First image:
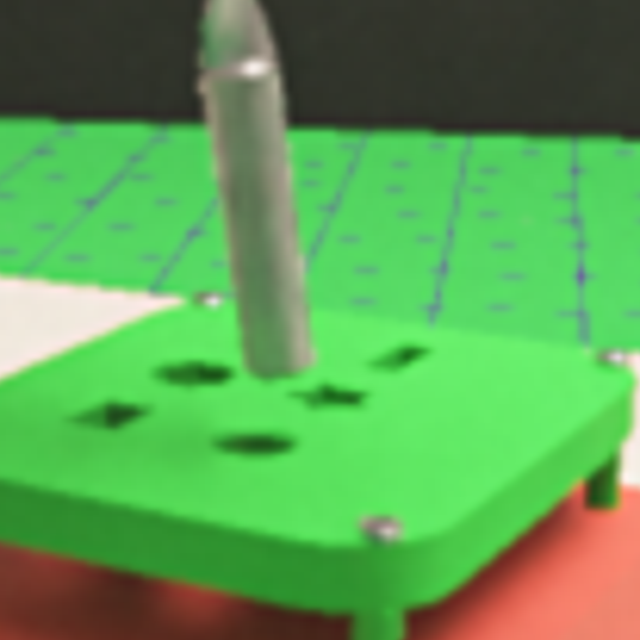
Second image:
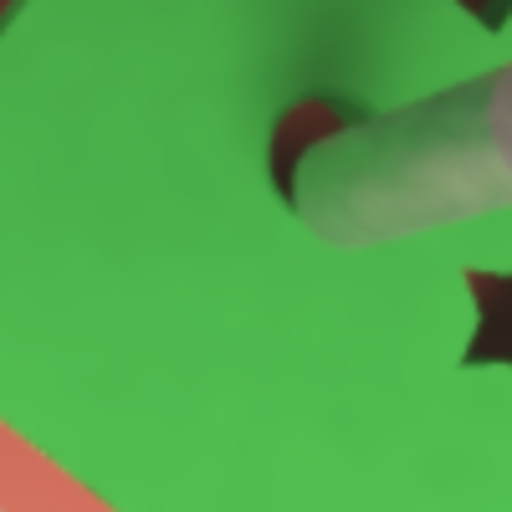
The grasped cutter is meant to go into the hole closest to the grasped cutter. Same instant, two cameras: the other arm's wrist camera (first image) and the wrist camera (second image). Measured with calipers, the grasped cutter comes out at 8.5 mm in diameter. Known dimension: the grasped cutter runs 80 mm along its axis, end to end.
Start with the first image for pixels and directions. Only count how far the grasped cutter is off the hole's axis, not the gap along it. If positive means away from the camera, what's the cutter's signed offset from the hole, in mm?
-1.5 mm
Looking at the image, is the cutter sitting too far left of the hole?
No
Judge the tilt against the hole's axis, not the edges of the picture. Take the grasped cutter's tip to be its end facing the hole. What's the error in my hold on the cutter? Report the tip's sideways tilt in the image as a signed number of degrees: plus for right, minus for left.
9°
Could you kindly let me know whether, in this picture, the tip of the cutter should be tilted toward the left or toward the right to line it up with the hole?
The tip should be tilted toward the left.
